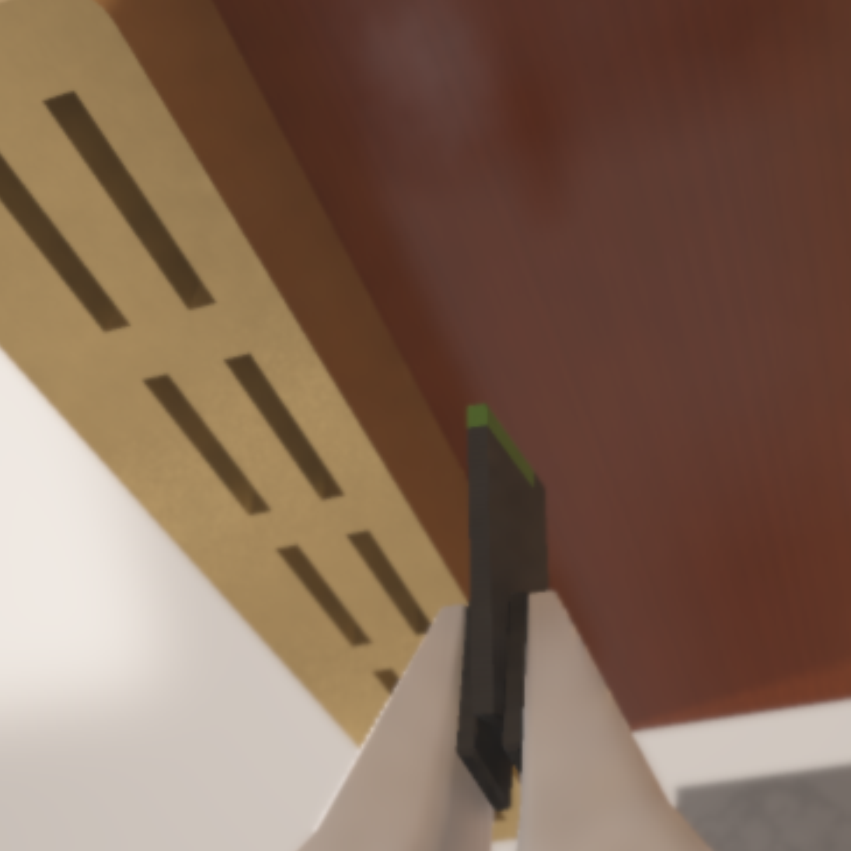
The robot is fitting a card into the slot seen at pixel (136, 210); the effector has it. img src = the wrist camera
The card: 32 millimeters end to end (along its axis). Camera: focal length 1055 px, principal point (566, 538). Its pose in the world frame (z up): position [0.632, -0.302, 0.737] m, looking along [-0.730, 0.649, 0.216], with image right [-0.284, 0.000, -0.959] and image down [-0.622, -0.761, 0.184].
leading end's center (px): (509, 449)
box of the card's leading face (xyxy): [467, 402, 544, 487]
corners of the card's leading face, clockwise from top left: (467, 405), (486, 402), (544, 485), (528, 487)
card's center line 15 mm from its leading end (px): (513, 575)
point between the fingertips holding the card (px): (513, 627)
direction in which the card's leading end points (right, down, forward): [-0.05, -0.94, 0.33]
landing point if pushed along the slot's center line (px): (512, 384)
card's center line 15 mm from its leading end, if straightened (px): (504, 550)
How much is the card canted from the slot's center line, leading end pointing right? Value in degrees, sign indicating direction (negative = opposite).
-9
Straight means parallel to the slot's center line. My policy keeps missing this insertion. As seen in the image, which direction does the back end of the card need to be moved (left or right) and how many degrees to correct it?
Left, 9 degrees
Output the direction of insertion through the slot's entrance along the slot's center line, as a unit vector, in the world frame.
[0.00, 1.00, 0.00]
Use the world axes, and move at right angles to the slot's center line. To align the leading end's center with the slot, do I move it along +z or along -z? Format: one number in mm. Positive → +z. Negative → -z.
29.6
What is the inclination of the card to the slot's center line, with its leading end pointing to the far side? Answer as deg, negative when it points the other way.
-19
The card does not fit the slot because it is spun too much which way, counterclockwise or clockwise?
clockwise
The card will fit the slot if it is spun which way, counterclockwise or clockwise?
counterclockwise
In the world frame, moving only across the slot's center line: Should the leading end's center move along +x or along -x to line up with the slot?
+x
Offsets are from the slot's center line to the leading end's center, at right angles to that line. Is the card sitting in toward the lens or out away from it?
out
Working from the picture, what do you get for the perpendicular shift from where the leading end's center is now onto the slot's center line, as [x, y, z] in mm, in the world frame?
[33.4, 0.0, 29.6]
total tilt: 22°
